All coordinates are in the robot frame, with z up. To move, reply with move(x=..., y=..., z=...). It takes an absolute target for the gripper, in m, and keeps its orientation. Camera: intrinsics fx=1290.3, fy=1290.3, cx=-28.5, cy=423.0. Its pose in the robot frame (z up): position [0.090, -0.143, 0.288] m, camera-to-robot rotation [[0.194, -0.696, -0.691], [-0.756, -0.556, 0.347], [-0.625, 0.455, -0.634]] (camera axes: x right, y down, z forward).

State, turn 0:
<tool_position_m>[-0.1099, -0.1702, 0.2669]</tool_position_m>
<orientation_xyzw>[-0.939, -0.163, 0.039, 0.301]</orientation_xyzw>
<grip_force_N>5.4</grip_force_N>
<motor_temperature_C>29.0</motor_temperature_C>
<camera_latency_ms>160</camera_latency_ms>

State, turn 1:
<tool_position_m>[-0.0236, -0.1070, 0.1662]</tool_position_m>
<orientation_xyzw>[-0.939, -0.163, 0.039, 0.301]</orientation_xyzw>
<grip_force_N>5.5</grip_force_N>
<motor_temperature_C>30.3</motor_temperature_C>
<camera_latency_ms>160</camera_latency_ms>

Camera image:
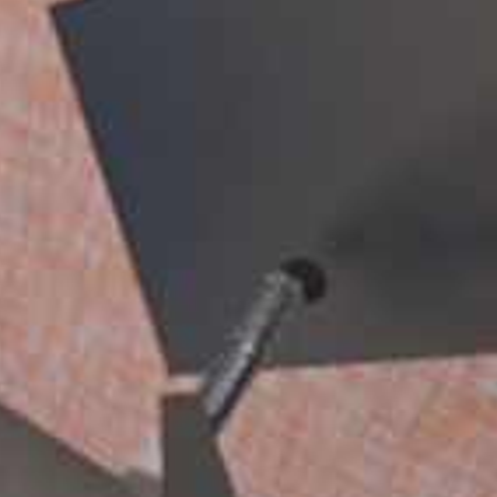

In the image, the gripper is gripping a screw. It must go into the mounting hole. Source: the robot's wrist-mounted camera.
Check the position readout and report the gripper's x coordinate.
-0.0236 m

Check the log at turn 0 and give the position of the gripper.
[-0.1099, -0.1702, 0.2669]

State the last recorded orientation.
[-0.939, -0.163, 0.039, 0.301]

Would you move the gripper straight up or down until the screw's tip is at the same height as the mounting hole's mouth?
move(x=-0.0236, y=-0.1070, z=0.1573)
